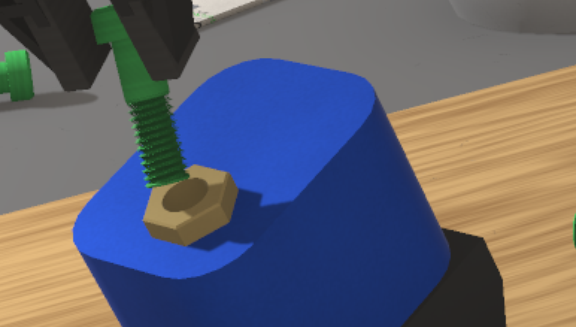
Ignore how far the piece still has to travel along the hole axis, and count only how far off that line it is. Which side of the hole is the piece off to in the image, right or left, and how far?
Left, 1.5 mm
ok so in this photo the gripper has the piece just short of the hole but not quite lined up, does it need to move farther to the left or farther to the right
farther to the right
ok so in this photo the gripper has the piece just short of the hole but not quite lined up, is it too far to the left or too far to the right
too far to the left
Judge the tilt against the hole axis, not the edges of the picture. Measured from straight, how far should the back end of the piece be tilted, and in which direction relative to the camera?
28°, toward the camera
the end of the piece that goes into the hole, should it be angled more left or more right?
right
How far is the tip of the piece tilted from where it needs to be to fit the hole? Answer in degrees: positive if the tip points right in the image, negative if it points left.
-15°
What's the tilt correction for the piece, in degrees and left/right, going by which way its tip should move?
15° right
